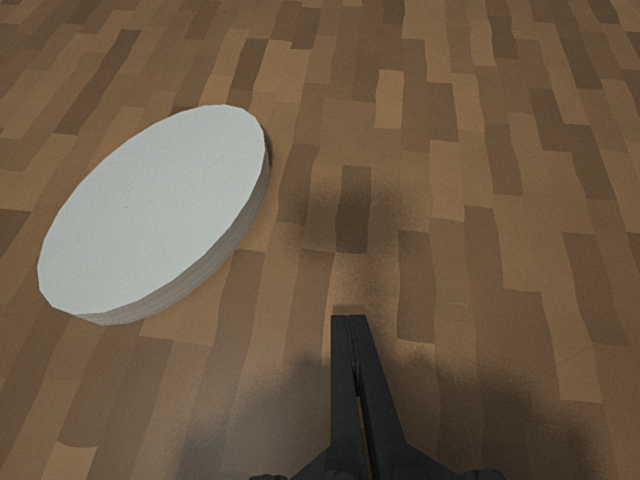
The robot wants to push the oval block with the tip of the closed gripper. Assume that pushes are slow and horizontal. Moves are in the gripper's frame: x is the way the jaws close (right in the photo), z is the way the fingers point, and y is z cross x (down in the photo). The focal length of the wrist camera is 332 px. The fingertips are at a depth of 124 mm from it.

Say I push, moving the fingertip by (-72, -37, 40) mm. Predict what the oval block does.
It slides along with almost no turn.
